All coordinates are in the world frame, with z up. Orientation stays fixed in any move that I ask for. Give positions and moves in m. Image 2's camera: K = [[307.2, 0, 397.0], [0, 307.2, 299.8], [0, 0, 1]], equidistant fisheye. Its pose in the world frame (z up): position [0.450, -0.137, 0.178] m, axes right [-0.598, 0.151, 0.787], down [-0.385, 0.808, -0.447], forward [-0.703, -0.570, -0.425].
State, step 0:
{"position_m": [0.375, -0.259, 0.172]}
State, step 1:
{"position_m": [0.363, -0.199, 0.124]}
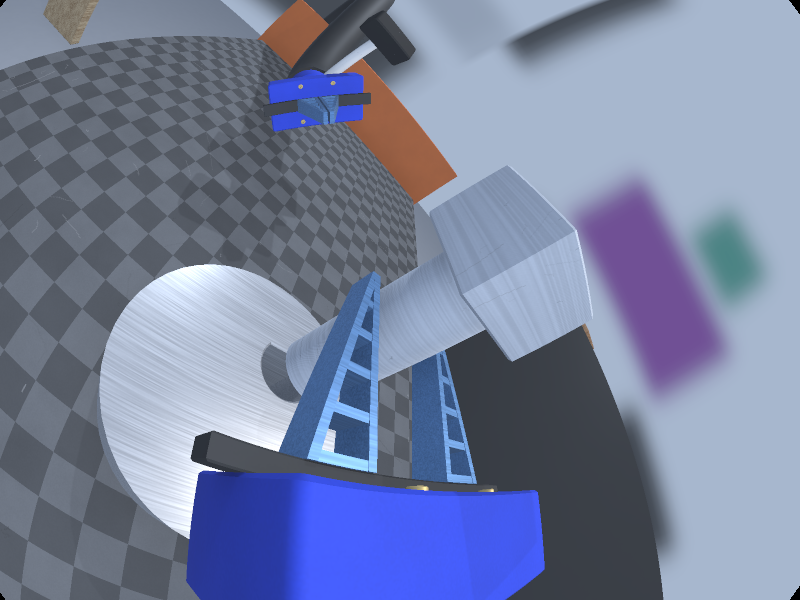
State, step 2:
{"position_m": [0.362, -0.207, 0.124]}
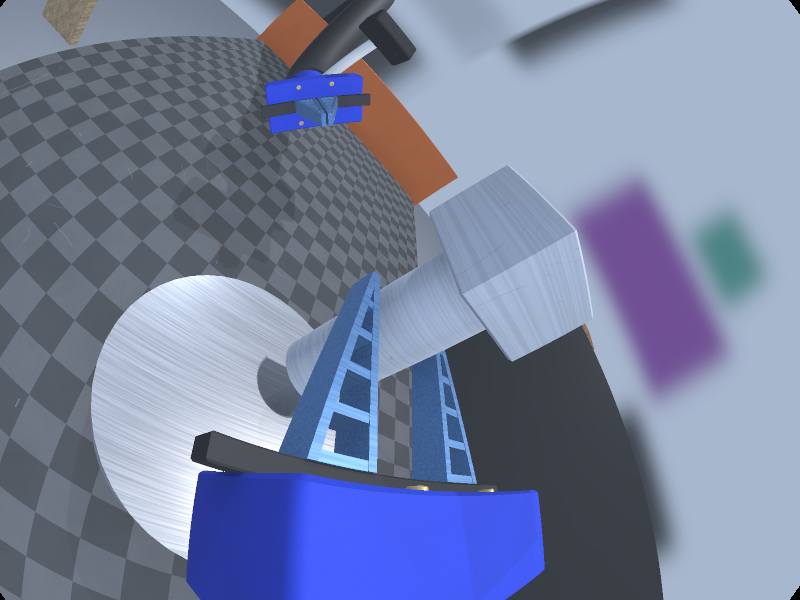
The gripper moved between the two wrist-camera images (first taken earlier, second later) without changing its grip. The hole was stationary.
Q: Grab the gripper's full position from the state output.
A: [0.362, -0.207, 0.124]
